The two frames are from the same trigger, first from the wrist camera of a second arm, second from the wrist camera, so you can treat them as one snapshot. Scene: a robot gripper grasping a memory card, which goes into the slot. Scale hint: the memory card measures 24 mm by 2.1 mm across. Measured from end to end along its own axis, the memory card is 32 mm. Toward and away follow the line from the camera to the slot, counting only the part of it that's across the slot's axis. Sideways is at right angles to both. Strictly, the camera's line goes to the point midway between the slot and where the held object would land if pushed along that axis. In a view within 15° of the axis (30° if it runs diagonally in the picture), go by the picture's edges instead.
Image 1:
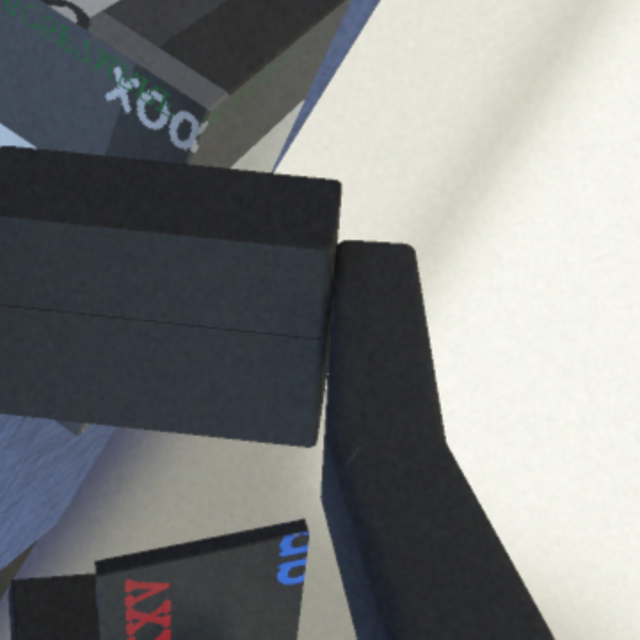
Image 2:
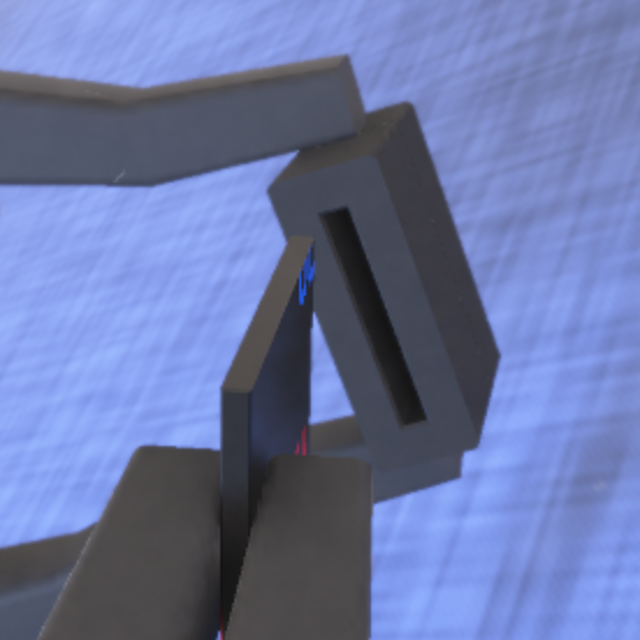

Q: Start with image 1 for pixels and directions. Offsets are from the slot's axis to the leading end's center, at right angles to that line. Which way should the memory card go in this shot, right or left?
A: It should go left.
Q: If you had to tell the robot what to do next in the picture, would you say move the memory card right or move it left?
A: I'd say move it left.
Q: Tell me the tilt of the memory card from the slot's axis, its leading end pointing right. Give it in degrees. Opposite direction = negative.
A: 1
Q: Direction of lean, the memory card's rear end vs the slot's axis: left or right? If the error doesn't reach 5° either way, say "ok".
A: ok
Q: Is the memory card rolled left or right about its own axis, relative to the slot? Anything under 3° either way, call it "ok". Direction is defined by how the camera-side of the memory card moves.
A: Right
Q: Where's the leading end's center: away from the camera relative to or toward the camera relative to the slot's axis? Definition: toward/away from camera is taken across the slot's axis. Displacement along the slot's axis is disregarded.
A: Toward
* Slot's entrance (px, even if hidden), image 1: (160, 388)
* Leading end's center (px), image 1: (204, 545)
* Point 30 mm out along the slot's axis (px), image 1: (164, 581)
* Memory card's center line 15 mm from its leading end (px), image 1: (202, 622)
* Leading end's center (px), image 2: (300, 362)
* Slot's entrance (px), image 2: (376, 321)
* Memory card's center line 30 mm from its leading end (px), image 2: (240, 532)
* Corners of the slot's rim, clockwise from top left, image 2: (322, 215), (347, 208), (427, 421), (403, 427)
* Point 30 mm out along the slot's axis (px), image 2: (314, 450)
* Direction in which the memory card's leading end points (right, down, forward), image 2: [0.00, -0.39, 0.92]
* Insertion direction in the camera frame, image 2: [0.09, -0.38, 0.92]
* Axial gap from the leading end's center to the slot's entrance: 21 mm
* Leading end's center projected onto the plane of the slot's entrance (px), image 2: (346, 281)
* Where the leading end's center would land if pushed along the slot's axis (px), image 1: (205, 404)
